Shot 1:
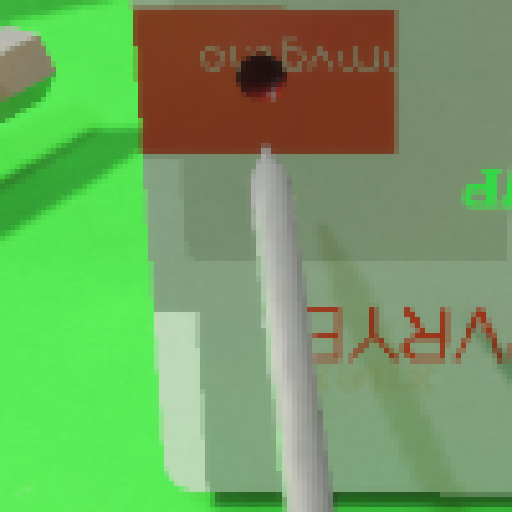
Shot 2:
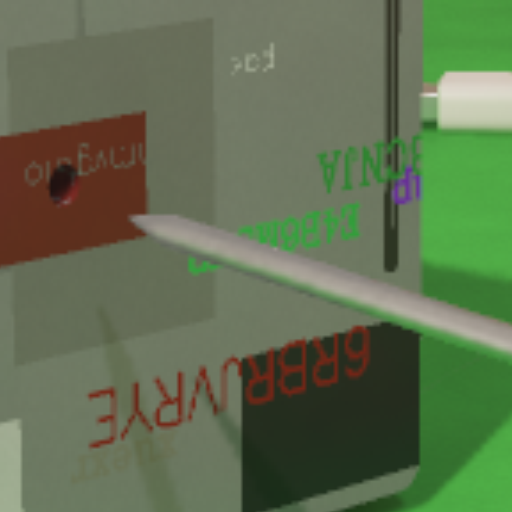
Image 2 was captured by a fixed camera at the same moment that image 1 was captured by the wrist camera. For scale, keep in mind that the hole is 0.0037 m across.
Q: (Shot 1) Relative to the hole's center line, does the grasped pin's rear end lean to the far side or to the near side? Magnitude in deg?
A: 7 deg to the far side
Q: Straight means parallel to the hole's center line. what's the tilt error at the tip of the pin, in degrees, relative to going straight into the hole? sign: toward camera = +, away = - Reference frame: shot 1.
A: +7°
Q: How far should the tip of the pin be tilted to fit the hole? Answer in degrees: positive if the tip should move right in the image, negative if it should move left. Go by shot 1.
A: +7°
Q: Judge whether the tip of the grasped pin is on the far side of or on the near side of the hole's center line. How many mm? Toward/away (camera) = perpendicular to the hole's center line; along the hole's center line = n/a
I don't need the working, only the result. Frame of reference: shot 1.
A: 2 mm to the far side
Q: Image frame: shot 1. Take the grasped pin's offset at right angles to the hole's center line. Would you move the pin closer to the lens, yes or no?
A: Yes
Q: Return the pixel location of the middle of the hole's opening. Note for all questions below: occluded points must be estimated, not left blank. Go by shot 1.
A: (261, 77)
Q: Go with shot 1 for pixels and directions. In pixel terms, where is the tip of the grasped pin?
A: (266, 149)
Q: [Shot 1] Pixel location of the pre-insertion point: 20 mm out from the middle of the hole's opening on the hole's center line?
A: (247, 203)
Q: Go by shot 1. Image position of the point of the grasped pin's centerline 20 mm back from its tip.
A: (287, 322)
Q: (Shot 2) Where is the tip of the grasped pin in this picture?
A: (130, 218)
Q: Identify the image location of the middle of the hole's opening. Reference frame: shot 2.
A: (64, 185)
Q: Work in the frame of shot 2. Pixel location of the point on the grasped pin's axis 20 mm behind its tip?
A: (314, 278)
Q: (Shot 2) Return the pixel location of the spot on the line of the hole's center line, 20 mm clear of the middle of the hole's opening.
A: (226, 215)
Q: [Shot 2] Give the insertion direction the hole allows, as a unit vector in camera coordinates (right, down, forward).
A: [-0.69, -0.16, 0.71]
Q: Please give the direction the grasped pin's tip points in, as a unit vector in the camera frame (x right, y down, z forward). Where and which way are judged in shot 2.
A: [-0.76, -0.27, 0.59]
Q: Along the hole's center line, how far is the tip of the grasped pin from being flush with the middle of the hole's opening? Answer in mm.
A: 8 mm
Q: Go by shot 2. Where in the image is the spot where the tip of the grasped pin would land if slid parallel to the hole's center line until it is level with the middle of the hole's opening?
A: (70, 206)
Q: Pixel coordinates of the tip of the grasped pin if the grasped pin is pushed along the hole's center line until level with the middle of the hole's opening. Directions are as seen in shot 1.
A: (271, 102)
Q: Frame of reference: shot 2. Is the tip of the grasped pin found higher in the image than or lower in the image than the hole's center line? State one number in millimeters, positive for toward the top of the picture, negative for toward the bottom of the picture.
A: -2
